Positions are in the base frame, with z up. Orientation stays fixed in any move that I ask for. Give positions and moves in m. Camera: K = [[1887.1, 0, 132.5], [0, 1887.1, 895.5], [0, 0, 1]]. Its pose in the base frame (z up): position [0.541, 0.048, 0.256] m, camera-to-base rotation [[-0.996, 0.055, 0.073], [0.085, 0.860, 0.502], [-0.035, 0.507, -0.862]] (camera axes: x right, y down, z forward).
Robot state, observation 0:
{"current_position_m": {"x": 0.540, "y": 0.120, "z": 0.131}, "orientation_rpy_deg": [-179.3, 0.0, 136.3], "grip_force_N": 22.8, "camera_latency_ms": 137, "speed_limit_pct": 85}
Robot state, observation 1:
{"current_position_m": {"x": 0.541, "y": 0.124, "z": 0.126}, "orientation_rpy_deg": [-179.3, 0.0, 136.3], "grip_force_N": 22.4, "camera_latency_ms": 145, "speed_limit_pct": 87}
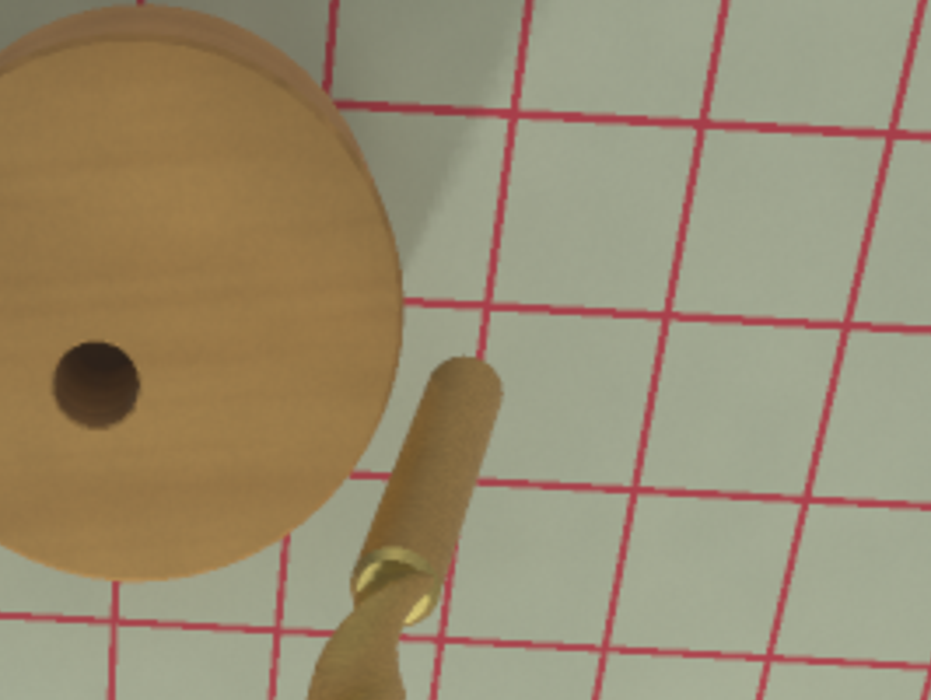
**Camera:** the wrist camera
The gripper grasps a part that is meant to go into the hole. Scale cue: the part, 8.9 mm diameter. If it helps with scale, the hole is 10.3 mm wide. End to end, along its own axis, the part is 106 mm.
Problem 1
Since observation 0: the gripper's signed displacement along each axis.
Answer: {"x": 0.001, "y": 0.004, "z": -0.005}
